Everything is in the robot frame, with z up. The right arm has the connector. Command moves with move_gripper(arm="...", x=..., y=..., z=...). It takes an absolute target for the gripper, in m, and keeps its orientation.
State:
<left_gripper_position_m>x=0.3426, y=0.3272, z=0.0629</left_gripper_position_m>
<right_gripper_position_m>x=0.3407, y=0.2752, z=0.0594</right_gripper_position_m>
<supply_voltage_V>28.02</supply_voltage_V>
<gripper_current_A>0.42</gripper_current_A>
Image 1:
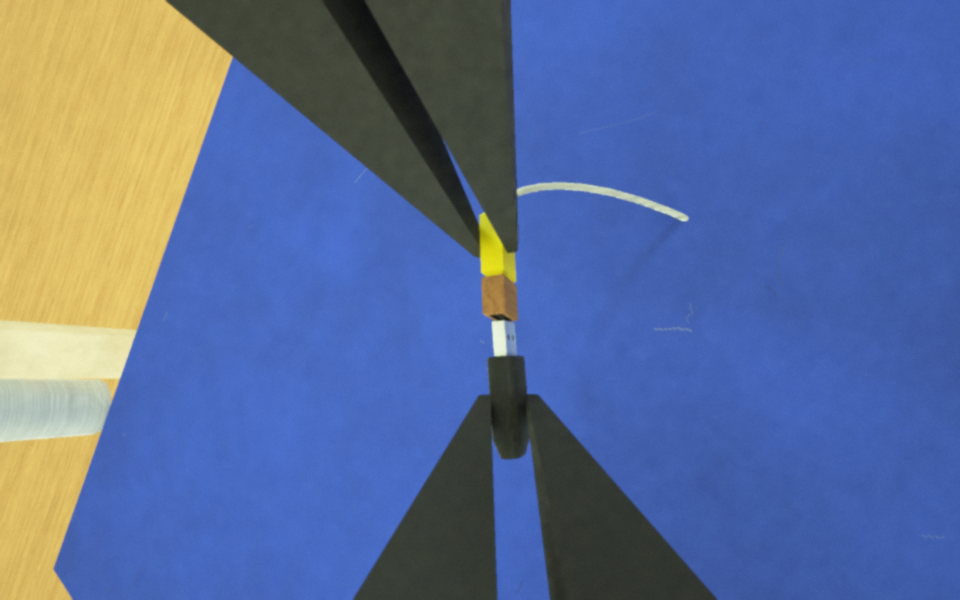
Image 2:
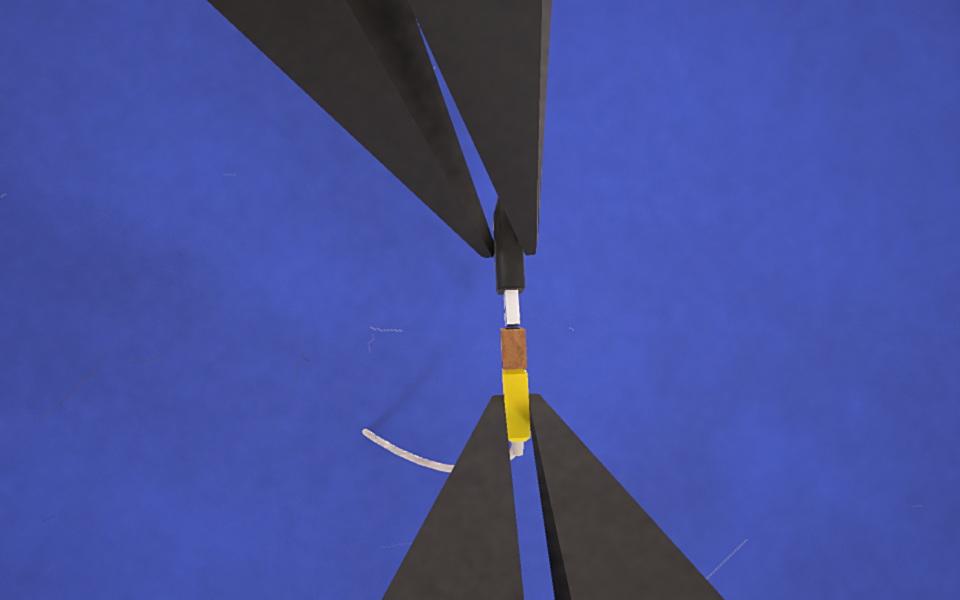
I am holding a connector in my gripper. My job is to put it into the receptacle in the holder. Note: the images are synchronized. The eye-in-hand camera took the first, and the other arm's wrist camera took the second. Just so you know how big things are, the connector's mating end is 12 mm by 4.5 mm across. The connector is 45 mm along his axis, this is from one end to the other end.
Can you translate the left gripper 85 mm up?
move_gripper(arm="left", x=0.3426, y=0.3272, z=0.1479)
